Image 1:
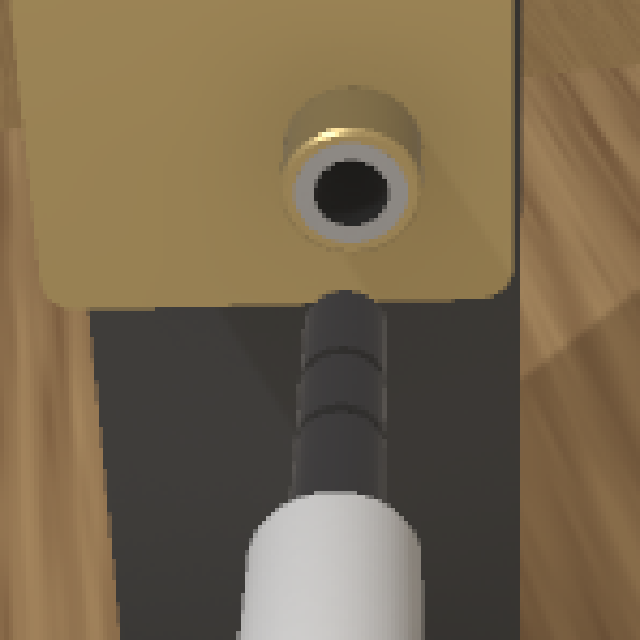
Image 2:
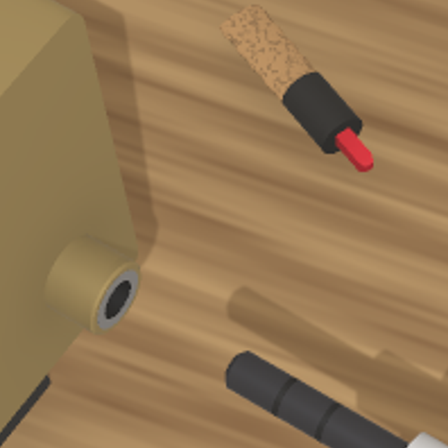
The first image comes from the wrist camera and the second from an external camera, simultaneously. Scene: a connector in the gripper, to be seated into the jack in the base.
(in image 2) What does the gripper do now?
It's lined up and straight, so slide it straight in.
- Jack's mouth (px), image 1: (351, 193)
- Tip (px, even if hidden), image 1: (345, 319)
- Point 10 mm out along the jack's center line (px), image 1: (348, 249)
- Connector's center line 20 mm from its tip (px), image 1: (338, 471)
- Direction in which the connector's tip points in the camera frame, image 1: [-0.08, -0.41, 0.91]
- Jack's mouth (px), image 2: (117, 299)
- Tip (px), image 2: (233, 366)
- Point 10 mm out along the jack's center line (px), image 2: (172, 331)
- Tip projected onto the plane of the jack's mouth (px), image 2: (117, 299)
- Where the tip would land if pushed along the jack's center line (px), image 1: (351, 193)
